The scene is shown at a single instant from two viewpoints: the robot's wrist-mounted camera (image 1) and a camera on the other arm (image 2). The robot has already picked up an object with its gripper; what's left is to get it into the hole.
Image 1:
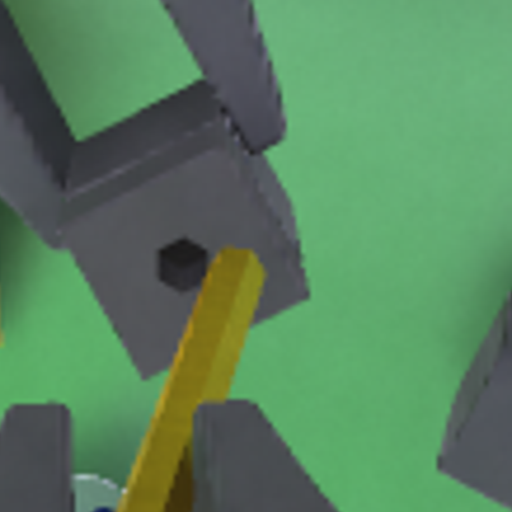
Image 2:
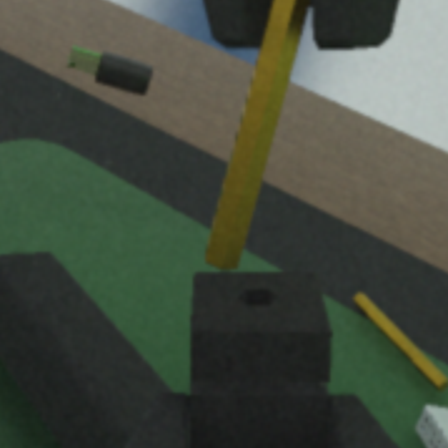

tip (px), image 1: (238, 268)
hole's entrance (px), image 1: (183, 265)
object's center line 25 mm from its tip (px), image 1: (168, 468)
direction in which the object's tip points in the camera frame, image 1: [0.26, -0.27, 0.93]
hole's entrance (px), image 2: (258, 297)
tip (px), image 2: (220, 263)
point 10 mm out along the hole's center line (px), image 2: (259, 213)
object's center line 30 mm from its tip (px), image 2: (290, 3)
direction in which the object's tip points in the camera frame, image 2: [-0.25, 0.95, 0.21]
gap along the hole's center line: 3.7 mm
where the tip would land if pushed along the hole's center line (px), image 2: (220, 293)
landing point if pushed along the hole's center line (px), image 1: (236, 251)

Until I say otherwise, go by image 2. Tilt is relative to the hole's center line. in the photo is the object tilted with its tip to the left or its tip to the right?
left

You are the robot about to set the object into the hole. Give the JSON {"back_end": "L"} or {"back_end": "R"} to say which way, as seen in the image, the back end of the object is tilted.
{"back_end": "R"}

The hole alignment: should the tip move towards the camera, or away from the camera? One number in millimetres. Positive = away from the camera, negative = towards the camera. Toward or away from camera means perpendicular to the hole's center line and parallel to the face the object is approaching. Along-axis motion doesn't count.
-0.8

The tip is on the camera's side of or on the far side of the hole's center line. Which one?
far side
